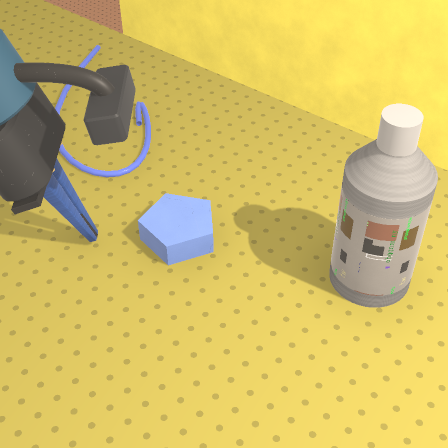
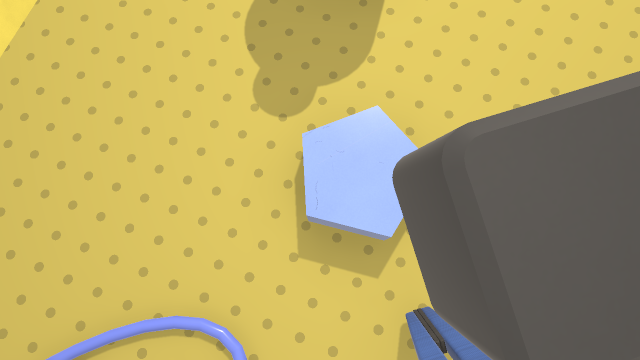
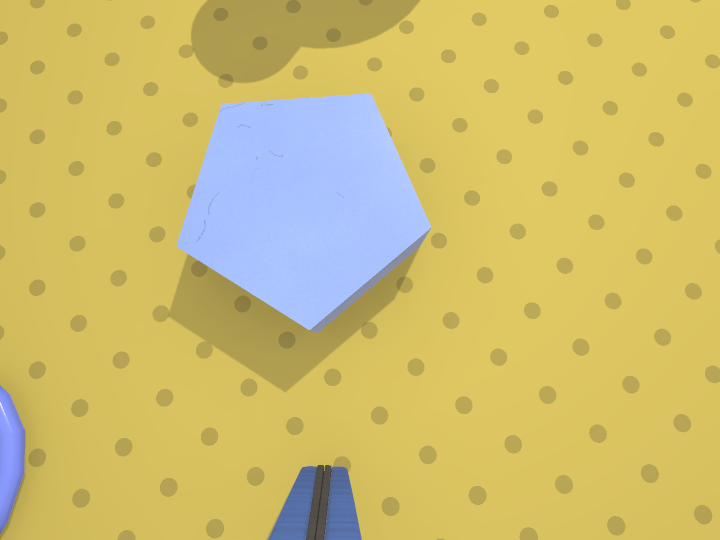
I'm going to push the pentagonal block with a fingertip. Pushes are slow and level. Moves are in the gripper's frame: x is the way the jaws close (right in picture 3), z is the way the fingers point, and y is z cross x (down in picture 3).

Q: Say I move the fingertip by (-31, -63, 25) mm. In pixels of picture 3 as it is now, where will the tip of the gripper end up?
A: (229, 238)

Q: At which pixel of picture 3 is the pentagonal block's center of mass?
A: (307, 210)

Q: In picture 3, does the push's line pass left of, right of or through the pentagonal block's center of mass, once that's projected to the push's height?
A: Left of it

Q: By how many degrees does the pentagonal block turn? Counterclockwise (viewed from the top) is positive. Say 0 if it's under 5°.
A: -23

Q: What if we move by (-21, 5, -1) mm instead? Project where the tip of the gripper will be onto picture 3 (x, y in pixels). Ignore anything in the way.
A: (248, 491)

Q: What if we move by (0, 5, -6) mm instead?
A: (323, 503)

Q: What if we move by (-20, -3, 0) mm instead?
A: (252, 463)

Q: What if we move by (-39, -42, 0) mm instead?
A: (171, 330)

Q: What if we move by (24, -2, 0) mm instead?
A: (411, 470)
